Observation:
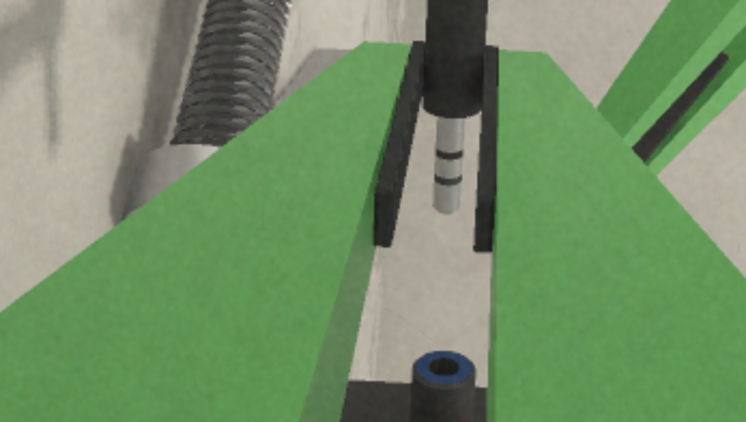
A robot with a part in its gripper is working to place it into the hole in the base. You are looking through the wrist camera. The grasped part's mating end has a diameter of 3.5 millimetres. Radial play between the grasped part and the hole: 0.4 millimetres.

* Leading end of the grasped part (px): (446, 209)
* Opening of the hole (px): (444, 367)
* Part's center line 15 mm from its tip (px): (452, 99)
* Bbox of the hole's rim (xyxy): [428, 358, 459, 376]
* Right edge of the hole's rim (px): (459, 367)
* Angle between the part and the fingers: 89.6 degrees
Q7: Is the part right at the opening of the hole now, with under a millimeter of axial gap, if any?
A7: No
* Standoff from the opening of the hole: 24 mm
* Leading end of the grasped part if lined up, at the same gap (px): (453, 203)
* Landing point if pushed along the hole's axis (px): (436, 375)
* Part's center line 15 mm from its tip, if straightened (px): (452, 99)
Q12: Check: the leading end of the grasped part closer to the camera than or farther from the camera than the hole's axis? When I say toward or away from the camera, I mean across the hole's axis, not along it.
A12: Closer
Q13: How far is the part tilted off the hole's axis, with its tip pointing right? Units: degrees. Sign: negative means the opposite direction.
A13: 0.0
